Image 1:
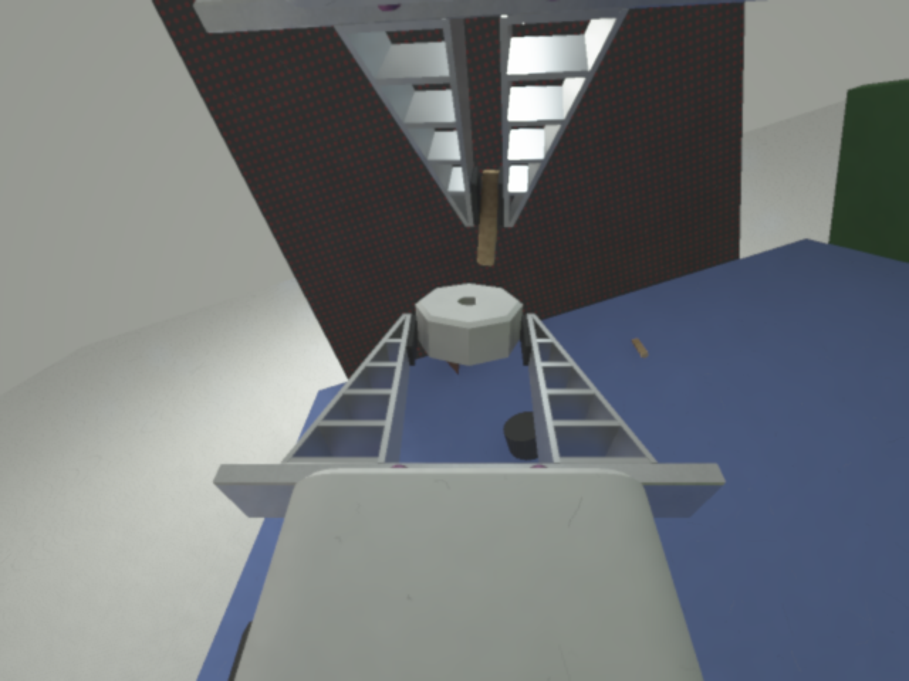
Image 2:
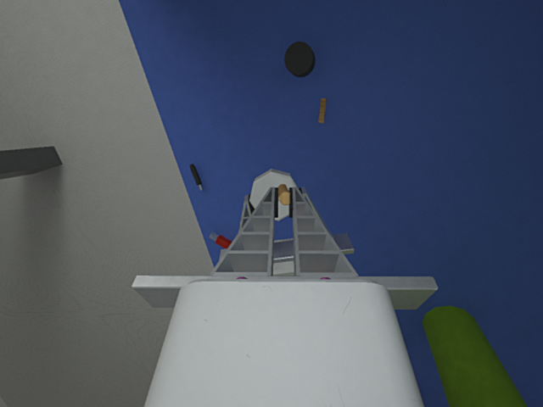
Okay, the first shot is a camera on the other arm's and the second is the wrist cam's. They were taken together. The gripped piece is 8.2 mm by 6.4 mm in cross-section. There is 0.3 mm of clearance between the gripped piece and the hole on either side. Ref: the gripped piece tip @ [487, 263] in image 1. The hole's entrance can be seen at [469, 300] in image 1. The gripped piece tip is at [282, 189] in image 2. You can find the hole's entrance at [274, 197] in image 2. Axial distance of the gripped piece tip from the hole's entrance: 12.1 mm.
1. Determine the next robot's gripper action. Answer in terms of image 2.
Swing the gripped piece's rear end 2 degrees to the left and 4 degrees toward the bottom of the picture, pivoting on its leading end. Twist it 8 degrees anticlockwise, as seen from its rear end. Shift the gripped piece 6 mm to the left and 10 mm toward the bottom of the picture. Then slide it straight in.
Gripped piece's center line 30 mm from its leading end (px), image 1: [493, 180]
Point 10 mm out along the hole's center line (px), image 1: [469, 275]
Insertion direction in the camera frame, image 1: [0.00, 0.88, 0.48]
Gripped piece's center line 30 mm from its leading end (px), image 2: [285, 197]
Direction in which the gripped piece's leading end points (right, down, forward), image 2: [-0.05, -0.23, 0.97]
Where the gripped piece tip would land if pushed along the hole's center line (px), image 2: [282, 185]
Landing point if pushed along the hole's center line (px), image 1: [487, 292]

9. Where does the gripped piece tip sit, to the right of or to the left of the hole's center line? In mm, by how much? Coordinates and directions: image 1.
Right, 7 mm

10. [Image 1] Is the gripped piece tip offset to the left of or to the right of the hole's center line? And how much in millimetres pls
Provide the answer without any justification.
Right, 7 mm
